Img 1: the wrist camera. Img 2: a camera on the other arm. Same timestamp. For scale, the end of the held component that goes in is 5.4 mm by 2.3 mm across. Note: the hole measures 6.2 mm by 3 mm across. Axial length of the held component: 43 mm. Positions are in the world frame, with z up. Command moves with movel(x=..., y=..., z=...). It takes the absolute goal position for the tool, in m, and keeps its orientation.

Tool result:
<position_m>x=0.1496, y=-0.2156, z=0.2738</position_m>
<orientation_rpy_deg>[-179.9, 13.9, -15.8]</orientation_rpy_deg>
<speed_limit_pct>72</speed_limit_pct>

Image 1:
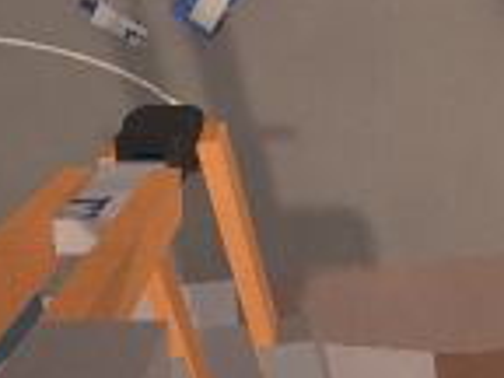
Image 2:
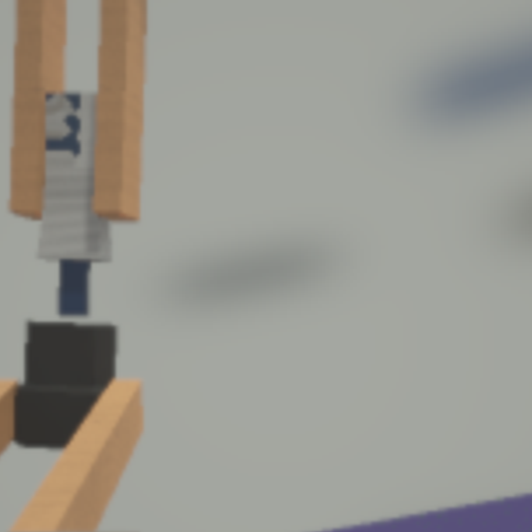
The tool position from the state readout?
x=0.1496, y=-0.2156, z=0.2738
